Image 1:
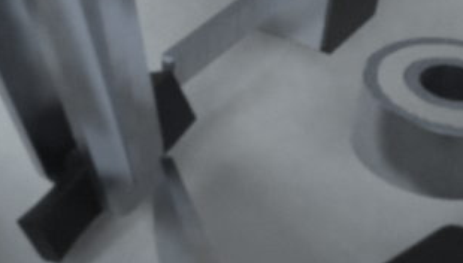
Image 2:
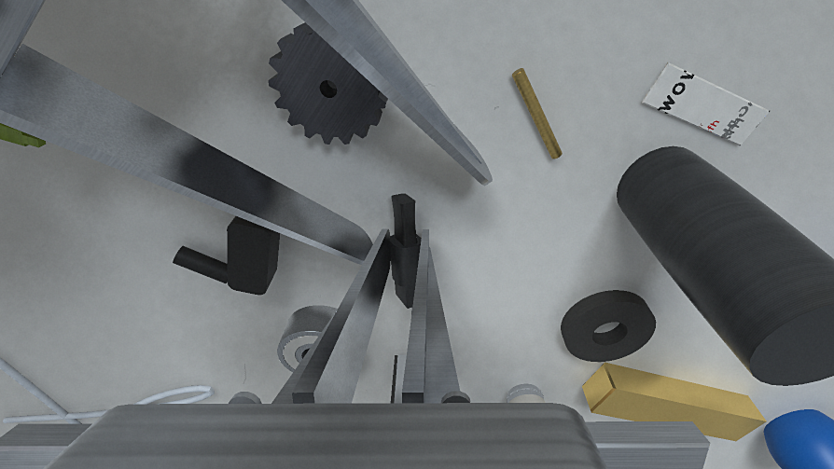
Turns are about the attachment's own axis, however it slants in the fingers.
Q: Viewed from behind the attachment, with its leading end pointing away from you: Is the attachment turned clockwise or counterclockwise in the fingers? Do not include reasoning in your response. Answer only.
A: Counterclockwise
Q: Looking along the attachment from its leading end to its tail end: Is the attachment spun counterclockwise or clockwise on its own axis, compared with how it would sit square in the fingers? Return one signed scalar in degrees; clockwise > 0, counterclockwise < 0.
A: 28
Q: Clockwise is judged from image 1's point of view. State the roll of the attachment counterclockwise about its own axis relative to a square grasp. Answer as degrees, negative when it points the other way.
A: 28
